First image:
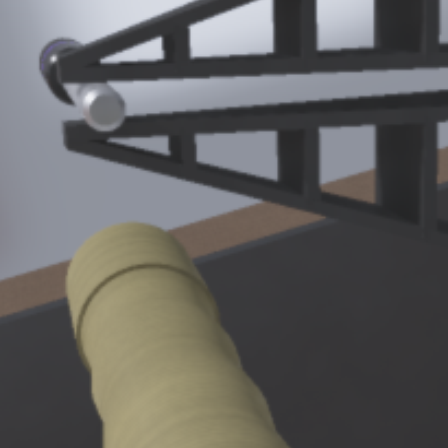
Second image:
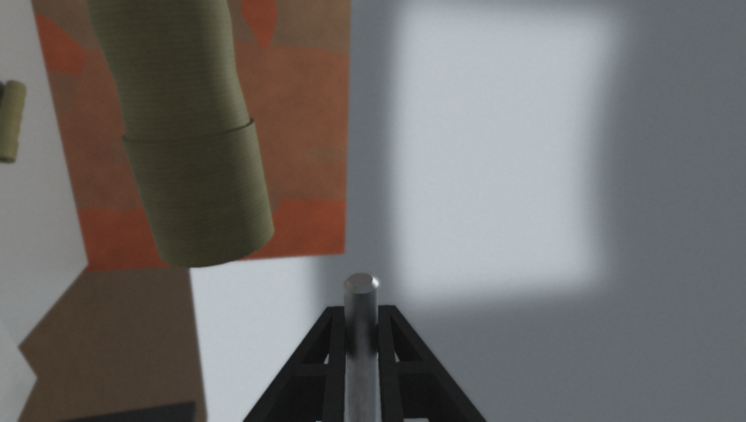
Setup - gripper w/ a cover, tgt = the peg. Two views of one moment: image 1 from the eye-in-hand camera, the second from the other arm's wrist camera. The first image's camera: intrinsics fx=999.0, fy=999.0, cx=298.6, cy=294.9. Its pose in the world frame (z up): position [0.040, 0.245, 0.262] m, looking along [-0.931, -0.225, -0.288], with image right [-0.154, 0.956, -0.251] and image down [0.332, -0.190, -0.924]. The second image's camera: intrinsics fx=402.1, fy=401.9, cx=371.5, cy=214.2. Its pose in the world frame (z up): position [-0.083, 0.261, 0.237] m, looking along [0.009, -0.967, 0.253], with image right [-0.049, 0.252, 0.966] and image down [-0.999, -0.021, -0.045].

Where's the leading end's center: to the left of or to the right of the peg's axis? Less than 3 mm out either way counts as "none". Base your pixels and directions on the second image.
left
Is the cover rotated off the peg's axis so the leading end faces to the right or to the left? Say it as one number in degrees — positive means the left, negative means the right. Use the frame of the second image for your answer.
-3.4
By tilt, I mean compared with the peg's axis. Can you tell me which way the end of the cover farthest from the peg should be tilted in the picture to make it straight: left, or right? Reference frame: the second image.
Right
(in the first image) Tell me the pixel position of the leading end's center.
(131, 282)
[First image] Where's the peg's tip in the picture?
(105, 110)
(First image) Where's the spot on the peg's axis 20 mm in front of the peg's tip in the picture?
(120, 128)
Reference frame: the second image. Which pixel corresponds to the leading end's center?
(219, 240)
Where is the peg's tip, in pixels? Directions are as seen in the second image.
(360, 279)
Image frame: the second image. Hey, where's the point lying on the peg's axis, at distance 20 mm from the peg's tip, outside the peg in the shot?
(359, 169)
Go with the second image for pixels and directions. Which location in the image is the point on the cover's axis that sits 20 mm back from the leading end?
(188, 114)
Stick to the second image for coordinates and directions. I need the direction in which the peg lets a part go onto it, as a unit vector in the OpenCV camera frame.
[0.00, 0.91, 0.41]
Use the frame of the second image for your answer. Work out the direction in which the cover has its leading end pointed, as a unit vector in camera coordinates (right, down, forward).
[0.06, 0.91, 0.41]
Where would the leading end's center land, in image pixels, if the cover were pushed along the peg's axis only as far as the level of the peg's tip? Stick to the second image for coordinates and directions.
(226, 284)
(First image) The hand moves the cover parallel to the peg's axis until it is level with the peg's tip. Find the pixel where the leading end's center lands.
(124, 266)
